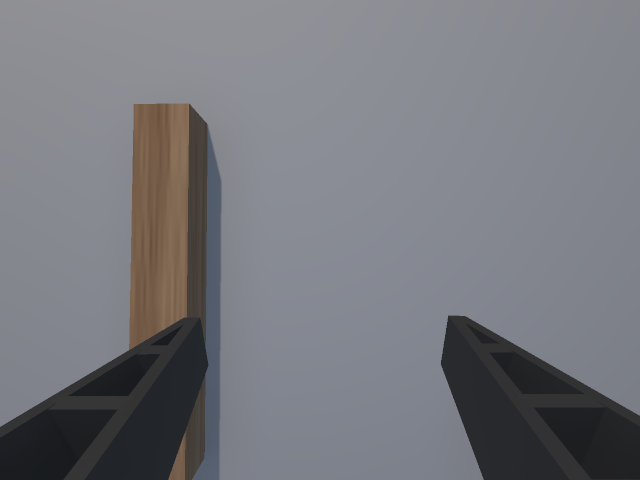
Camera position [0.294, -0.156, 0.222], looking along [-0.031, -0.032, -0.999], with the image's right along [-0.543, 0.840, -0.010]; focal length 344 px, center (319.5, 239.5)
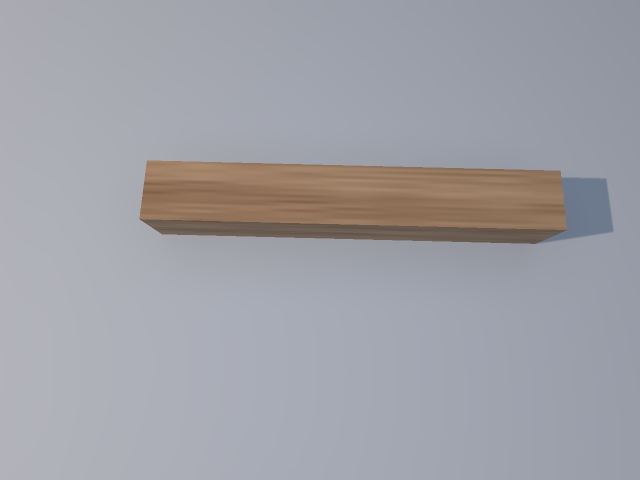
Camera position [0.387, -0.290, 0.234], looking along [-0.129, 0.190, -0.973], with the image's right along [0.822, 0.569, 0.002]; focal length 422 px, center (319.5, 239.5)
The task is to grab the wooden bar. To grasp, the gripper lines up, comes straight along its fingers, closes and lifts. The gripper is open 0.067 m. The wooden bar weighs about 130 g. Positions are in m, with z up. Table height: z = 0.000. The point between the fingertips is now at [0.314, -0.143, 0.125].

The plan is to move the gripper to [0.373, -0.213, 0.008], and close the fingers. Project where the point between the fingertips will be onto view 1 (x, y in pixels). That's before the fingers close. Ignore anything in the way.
[176, 313]

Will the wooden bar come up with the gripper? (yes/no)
yes
